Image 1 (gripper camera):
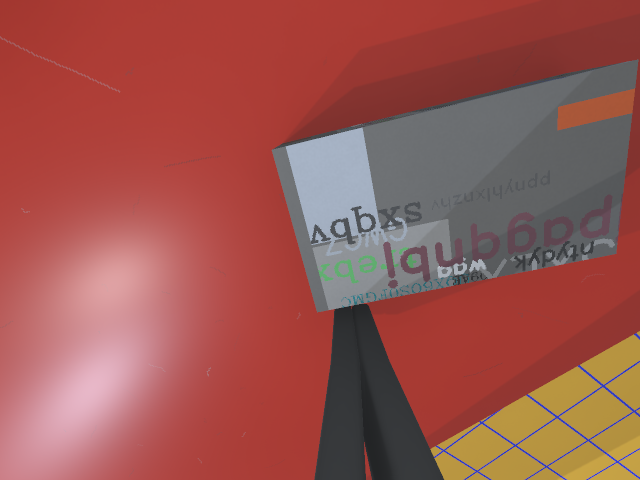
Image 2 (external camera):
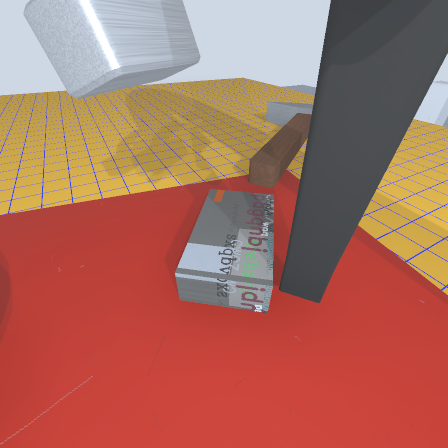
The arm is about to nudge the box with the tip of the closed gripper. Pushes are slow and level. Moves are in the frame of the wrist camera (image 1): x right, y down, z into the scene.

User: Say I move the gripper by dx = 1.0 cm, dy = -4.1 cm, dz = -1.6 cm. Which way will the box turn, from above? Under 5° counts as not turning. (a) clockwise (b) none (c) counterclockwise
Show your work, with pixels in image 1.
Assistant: The push goes from (350, 329) to (388, 211).
In image 1, it goes mostly up.
The center of mass is at (438, 195).
The push's line passes left of the center of mass.
Pushing up, left of the center of mass, turns it clockwise.
Answer: a
